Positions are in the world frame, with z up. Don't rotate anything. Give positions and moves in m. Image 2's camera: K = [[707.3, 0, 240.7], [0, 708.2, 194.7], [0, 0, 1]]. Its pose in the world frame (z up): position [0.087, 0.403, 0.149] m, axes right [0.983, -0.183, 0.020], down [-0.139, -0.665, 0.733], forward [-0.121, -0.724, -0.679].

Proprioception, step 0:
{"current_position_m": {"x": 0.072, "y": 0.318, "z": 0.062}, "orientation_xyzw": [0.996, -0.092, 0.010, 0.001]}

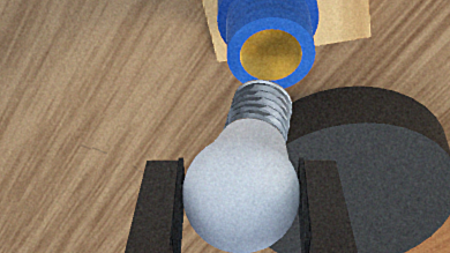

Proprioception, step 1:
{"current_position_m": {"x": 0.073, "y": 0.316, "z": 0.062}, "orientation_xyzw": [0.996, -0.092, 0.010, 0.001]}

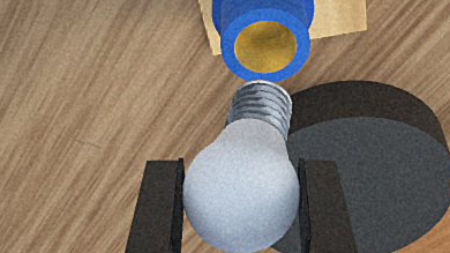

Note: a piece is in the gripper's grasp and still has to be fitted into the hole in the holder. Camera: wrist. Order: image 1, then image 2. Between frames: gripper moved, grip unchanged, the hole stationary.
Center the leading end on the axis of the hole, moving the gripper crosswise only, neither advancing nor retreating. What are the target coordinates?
{"x": 0.074, "y": 0.318, "z": 0.062}
